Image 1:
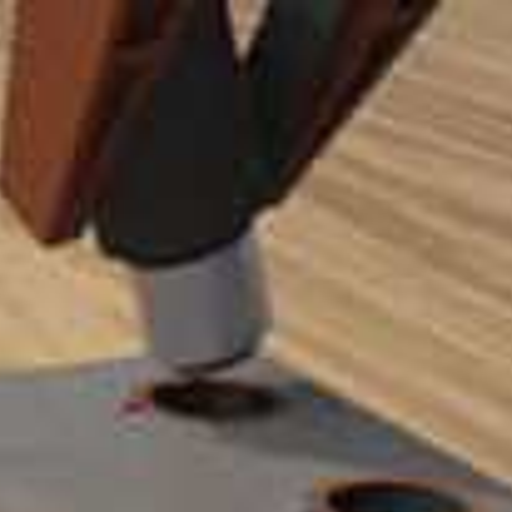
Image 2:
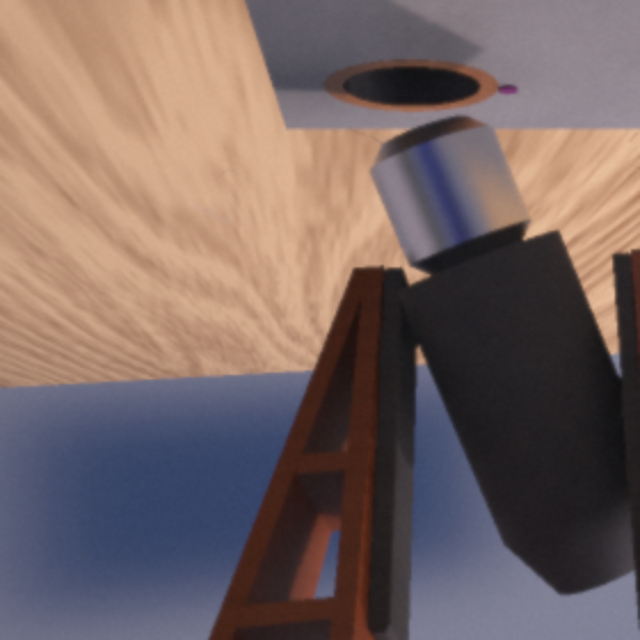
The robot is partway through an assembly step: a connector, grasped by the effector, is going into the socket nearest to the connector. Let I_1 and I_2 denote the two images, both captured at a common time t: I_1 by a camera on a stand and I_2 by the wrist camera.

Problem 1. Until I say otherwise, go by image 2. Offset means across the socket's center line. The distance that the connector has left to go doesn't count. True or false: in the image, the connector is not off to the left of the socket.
True

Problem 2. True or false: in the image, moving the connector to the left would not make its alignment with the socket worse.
True

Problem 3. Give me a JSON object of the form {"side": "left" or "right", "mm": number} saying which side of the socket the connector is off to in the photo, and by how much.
{"side": "right", "mm": 0.9}

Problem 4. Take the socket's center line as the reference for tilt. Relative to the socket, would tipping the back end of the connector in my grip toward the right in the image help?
No

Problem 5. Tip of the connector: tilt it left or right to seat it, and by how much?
Right by 19°

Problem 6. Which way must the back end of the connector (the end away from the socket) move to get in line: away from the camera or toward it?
Toward it

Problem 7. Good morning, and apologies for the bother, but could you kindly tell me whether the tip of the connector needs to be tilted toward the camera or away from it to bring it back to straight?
Away
